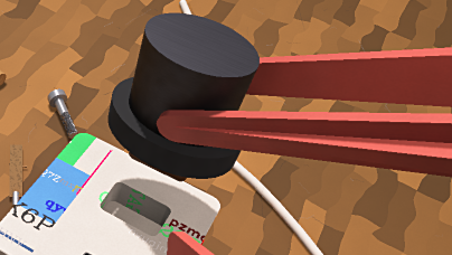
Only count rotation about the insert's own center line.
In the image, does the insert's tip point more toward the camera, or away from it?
away
